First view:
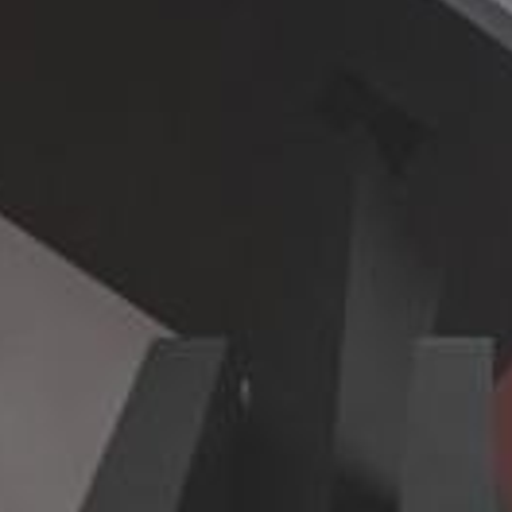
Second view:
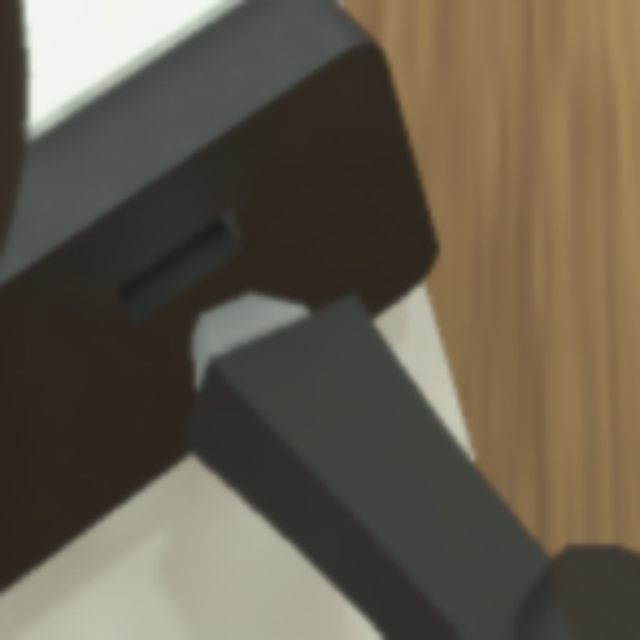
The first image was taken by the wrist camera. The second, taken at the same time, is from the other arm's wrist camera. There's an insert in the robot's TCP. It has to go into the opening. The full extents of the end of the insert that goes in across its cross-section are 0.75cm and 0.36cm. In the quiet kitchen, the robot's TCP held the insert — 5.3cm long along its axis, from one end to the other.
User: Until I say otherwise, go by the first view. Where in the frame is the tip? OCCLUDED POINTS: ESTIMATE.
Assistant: (353, 184)

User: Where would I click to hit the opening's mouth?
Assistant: (373, 131)

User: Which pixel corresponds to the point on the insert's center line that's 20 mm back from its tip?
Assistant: (339, 346)

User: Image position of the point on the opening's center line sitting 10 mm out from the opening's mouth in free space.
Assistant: (371, 189)

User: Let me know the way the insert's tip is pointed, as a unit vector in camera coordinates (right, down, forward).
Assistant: [-0.01, -0.38, 0.92]

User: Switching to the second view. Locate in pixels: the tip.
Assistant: (222, 315)

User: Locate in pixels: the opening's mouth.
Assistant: (182, 267)

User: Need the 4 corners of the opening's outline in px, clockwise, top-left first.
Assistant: (117, 288), (231, 208), (245, 247), (133, 326)

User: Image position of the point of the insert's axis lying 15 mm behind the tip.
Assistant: (360, 473)

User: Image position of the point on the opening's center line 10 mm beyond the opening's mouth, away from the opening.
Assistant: (265, 367)

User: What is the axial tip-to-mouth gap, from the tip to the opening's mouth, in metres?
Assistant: 0.0031

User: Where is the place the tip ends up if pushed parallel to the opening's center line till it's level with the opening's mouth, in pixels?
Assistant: (197, 285)

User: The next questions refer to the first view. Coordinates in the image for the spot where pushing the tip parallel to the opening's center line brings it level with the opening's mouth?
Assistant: (354, 166)

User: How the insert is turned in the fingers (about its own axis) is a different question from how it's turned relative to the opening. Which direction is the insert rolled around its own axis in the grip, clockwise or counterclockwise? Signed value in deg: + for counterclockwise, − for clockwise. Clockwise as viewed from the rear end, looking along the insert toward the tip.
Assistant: +25.2

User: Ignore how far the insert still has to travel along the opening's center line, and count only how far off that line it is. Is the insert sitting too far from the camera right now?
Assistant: Yes

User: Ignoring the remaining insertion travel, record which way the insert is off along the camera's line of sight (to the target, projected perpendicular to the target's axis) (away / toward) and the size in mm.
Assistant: Away, 2.5 mm

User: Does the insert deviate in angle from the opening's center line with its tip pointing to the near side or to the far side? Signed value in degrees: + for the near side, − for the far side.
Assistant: +5.2

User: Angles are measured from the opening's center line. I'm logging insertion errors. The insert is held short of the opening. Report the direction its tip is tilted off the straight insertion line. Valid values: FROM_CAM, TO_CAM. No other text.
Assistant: TO_CAM

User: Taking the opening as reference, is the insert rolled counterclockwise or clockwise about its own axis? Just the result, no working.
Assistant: clockwise

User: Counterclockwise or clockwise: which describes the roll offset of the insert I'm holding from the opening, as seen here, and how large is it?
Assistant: Clockwise, 26.8°.

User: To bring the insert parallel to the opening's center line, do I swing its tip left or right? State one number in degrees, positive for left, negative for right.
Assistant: +1.0

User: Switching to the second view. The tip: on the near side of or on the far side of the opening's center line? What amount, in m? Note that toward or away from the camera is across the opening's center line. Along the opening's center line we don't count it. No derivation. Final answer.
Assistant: 0.0028 m to the far side

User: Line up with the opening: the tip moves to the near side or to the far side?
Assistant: near side

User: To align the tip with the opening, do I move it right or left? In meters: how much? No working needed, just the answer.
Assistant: 0.0000 m

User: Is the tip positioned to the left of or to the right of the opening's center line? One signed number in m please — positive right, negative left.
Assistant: 0.0000
